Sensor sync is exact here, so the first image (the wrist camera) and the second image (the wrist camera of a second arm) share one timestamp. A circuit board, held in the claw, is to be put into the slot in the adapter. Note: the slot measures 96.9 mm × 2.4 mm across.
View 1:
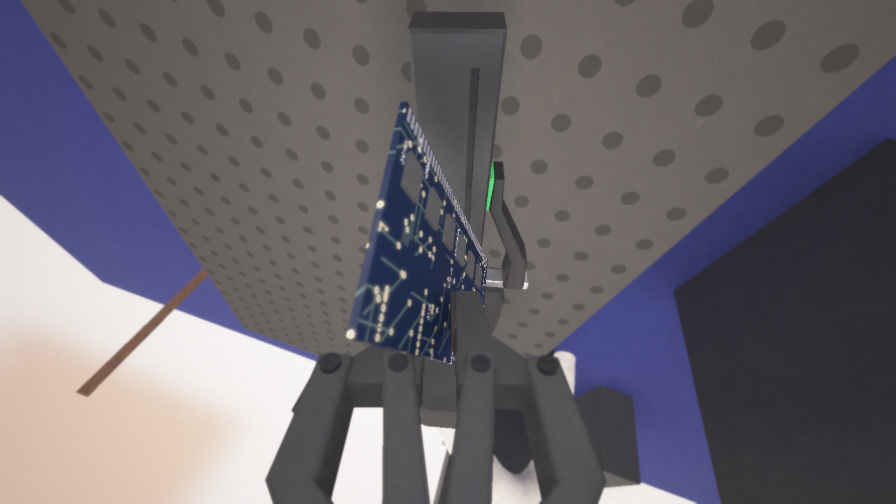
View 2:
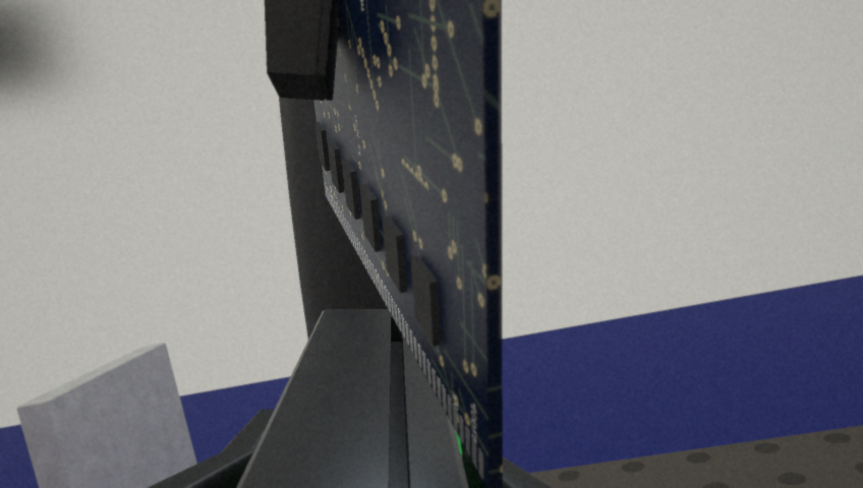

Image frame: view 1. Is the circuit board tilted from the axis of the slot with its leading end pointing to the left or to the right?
Right

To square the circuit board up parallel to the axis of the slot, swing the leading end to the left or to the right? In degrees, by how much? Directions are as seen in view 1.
4° left

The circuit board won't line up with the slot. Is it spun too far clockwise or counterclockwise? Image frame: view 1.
It's spun 15° too far counterclockwise.

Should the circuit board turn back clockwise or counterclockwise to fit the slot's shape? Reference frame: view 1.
clockwise

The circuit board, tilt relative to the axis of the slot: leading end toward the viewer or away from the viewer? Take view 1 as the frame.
Toward

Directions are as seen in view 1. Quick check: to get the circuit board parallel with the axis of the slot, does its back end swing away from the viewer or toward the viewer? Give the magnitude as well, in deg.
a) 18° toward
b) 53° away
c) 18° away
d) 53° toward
a

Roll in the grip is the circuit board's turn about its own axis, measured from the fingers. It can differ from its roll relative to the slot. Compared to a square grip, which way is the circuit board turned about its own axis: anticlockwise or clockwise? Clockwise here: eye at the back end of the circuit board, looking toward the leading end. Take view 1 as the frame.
Anticlockwise

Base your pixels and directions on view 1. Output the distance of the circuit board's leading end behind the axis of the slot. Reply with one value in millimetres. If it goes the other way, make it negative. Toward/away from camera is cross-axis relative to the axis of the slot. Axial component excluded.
-7.8
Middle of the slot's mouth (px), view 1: [467, 201]
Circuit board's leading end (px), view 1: [460, 210]
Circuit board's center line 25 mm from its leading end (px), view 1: [452, 279]
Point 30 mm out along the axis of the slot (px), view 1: [466, 260]
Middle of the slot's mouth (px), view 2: [397, 384]
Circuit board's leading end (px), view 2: [382, 290]
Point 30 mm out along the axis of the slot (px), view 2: [398, 197]
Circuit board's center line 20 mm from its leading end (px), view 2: [372, 178]
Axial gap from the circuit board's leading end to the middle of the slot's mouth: 13.9 mm
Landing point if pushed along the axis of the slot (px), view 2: [382, 369]
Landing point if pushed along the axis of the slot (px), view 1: [461, 185]

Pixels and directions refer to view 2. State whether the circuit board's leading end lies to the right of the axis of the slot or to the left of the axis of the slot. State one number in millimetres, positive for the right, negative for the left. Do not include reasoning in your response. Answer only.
-2.6
